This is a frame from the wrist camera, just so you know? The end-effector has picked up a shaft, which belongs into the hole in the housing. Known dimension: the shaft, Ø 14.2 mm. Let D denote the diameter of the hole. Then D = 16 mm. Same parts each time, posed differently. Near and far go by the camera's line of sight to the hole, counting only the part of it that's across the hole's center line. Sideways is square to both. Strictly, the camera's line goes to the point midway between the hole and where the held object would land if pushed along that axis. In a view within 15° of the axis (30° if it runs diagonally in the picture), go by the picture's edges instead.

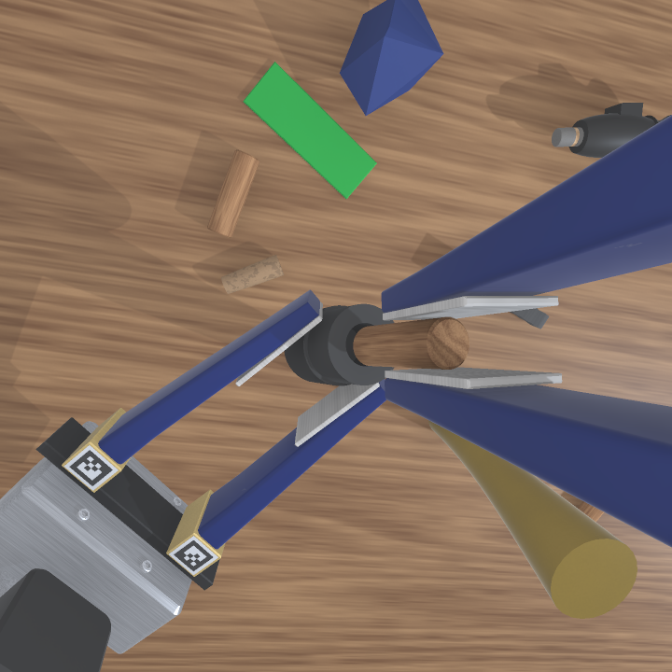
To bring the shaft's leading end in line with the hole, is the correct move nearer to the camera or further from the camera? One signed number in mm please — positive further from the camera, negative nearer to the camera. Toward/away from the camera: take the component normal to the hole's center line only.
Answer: 0.6
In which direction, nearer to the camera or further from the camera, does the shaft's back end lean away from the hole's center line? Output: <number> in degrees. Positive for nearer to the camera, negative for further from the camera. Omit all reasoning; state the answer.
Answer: 0
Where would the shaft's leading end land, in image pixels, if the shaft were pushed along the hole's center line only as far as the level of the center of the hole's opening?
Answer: [364, 346]
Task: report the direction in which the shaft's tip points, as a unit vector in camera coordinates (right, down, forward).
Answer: [-0.41, 0.04, 0.91]

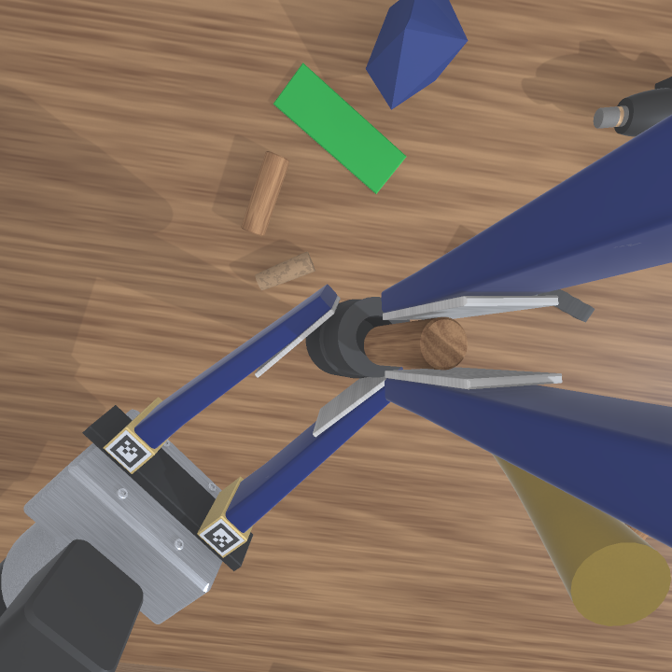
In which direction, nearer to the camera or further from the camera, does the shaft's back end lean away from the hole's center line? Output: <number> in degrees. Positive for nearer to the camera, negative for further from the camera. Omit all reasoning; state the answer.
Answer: 0
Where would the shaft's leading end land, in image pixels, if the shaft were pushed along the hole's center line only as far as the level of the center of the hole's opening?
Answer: [376, 345]
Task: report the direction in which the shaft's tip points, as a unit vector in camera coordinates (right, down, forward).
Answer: [-0.28, 0.03, 0.96]

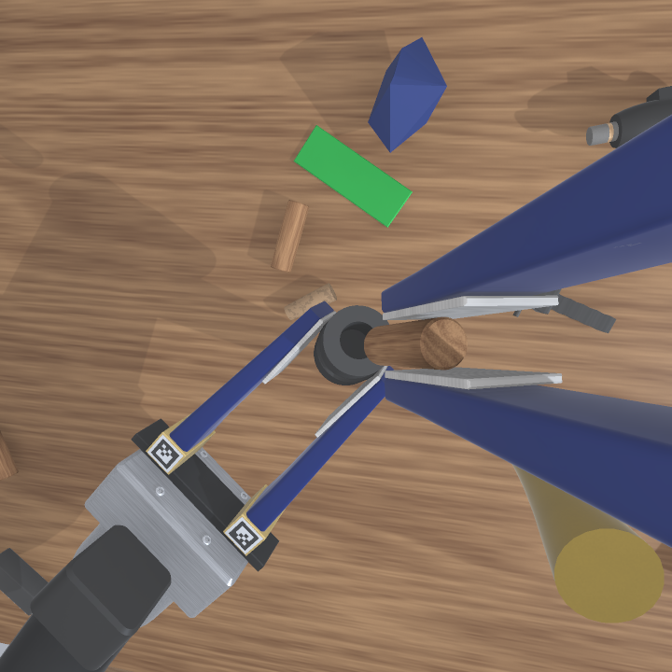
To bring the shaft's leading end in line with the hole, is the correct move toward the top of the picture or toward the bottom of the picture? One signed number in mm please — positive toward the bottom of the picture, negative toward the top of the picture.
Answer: -5.8
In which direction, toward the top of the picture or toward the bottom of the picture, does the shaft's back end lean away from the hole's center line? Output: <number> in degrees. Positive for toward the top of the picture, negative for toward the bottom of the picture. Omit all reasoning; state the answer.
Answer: -7
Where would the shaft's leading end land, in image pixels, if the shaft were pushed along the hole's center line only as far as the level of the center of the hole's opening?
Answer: [369, 354]
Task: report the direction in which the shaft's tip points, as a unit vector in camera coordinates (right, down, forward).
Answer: [-0.28, 0.03, 0.96]

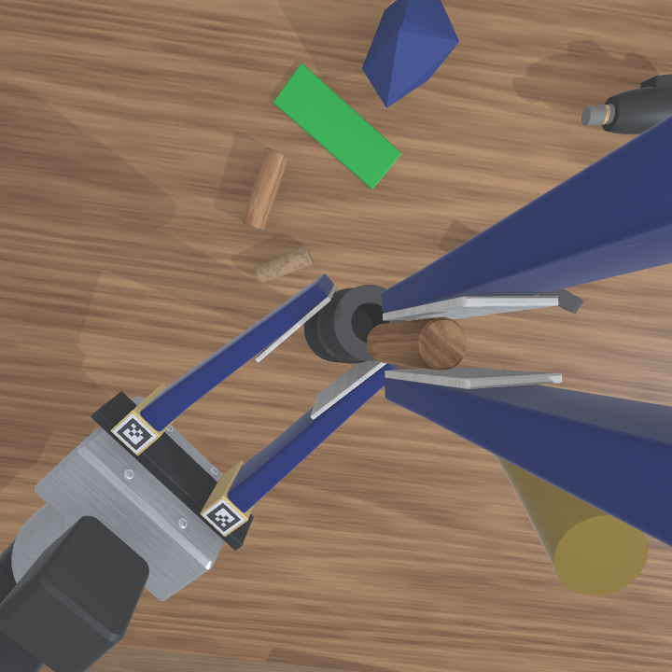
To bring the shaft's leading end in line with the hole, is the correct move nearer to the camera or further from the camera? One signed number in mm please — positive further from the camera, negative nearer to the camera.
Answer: 0.9
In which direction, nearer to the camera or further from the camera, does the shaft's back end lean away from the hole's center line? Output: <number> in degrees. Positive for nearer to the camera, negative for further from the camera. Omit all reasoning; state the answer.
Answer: 2
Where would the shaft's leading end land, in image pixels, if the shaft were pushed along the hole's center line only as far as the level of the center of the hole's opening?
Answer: [370, 343]
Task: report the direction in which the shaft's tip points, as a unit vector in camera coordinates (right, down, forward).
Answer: [-0.25, 0.01, 0.97]

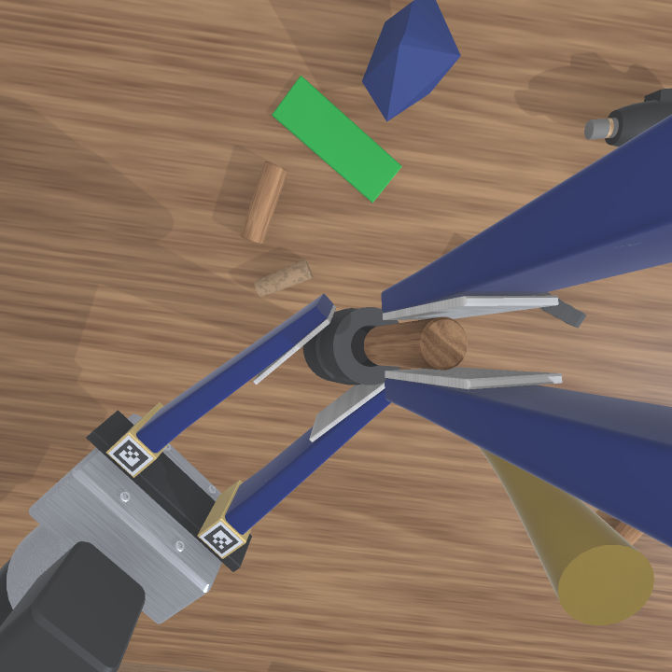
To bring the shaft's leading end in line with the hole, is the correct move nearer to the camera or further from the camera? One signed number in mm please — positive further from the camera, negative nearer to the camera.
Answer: 0.0
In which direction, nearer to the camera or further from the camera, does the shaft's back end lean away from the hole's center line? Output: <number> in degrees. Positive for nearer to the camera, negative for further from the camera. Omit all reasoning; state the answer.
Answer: 0
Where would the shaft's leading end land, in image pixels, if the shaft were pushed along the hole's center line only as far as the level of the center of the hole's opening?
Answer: [370, 345]
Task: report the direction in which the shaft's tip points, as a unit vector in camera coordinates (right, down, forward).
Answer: [-0.28, 0.03, 0.96]

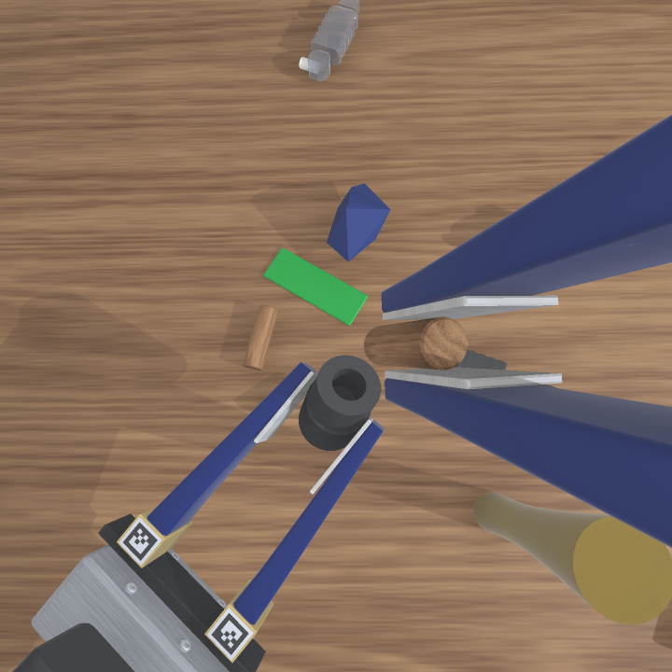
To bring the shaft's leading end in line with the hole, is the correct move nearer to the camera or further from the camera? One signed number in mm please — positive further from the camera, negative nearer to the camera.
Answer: 5.6
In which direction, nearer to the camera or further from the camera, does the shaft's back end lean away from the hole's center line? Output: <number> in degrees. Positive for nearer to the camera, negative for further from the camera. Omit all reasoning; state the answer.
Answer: 23
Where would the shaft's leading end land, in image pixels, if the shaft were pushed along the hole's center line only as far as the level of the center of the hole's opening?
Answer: [350, 397]
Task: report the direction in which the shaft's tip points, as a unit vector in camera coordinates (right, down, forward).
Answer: [-0.28, 0.03, 0.96]

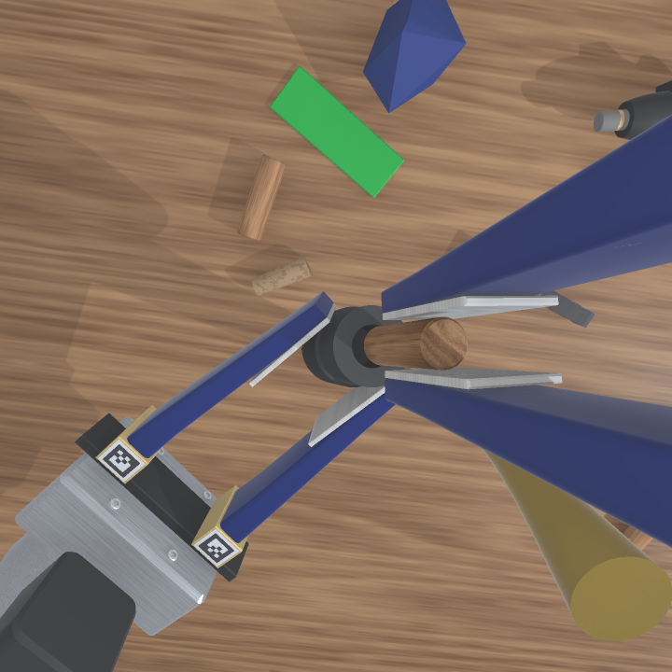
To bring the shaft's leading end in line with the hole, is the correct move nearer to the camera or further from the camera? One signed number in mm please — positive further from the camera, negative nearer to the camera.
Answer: -2.5
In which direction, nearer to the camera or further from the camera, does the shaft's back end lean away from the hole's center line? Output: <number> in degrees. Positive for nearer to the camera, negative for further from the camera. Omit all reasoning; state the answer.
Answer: 0
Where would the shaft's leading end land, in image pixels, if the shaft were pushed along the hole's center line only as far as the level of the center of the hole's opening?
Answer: [379, 345]
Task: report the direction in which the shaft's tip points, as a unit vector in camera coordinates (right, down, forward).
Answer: [-0.28, 0.03, 0.96]

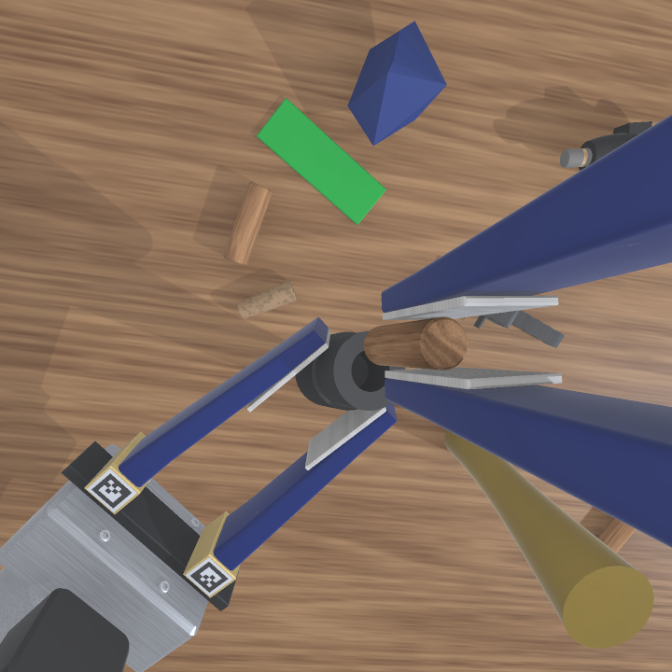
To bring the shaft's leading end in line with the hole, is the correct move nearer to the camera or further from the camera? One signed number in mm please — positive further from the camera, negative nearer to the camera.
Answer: -0.8
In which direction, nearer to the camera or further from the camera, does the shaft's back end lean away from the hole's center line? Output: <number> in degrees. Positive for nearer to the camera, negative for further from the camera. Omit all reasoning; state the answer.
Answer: 5
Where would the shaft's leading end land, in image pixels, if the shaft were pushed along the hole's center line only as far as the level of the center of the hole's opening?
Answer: [371, 346]
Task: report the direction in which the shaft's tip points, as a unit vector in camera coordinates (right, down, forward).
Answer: [-0.28, 0.03, 0.96]
